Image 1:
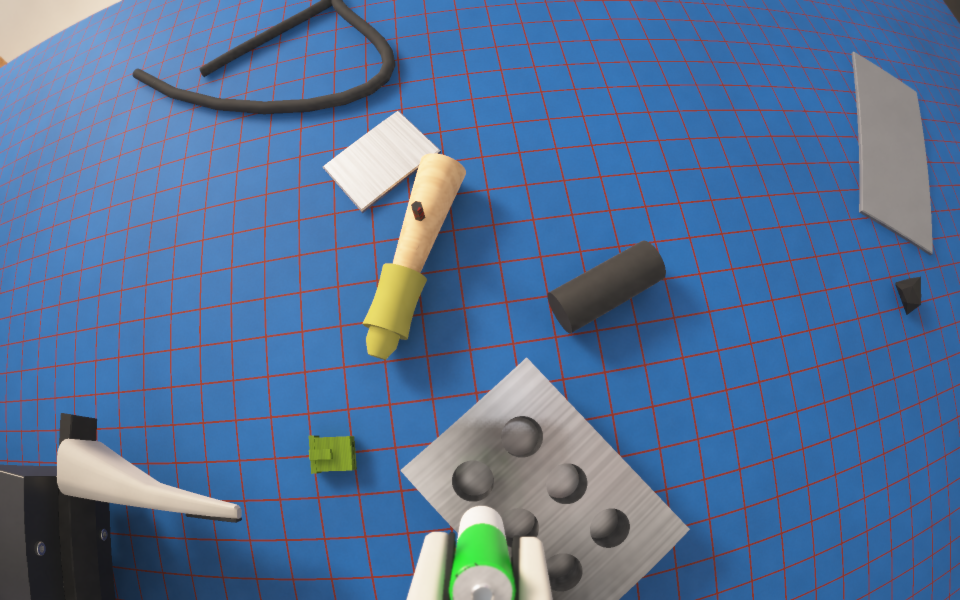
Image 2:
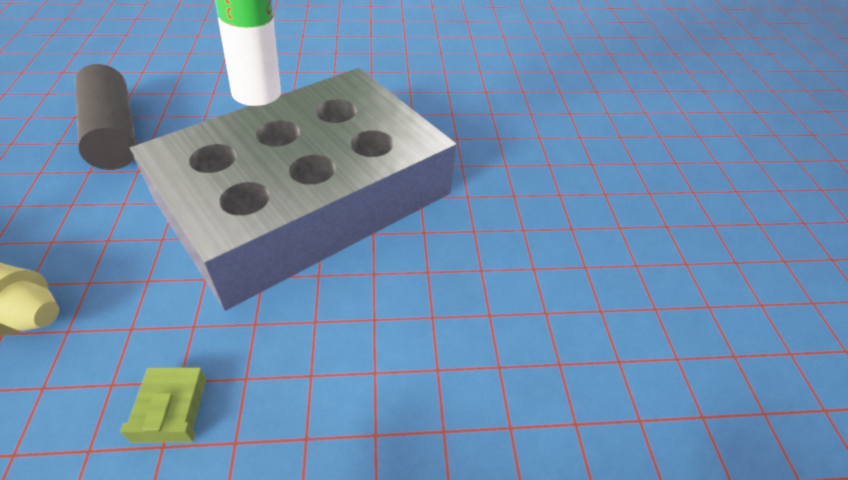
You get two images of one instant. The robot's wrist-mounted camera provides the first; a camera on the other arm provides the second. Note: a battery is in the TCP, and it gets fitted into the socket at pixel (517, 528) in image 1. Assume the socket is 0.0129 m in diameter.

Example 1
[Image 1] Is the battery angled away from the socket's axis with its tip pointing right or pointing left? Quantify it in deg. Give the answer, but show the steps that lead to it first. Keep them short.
Tip at [481, 525]
30 mm back along its center line: [482, 564]
If it were straight, that would be at [478, 554]
The difference has a component of 3.2 px right
At about 5.41 px/mm, that's 3.2 / 5.41 = 0.6 mm
Its rear end leans asin(0.6 / 30) = 1° that way, so its tip points left
Final answer: 1 degree left
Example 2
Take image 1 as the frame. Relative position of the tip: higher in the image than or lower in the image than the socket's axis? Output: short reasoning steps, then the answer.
Tip at [481, 525], socket at [517, 528]
Gap along the axis ≈ 30.3 mm
Pushed straight in, it lands at [483, 507]
Its miss has a component of 20.9 px up in the image
Scale that way ≈ 3.14 px/mm
Offset = 20.9 / 3.14 = 6.7 mm
Final answer: Higher
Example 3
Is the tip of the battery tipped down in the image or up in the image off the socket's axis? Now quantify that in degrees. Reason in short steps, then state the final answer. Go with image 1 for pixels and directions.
Tip at [481, 525]
30 mm back along its center line: [482, 564]
If it were straight, that would be at [478, 554]
The difference has a component of 10.1 px down in the image
At about 4.99 px/mm, that's 10.1 / 4.99 = 2.0 mm
Its rear end leans asin(2.0 / 30) = 4° that way, so its tip points up in the image
Final answer: 4 degrees up
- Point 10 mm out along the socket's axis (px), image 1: [519, 534]
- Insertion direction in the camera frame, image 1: [0.01, 0.26, 0.96]
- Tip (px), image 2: [256, 93]
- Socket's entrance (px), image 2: [312, 169]
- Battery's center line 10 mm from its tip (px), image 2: [251, 51]
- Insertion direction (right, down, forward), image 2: [-0.04, 0.67, 0.75]
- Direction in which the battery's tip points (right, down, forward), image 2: [-0.11, 0.67, 0.73]
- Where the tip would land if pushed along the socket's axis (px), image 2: [279, 192]
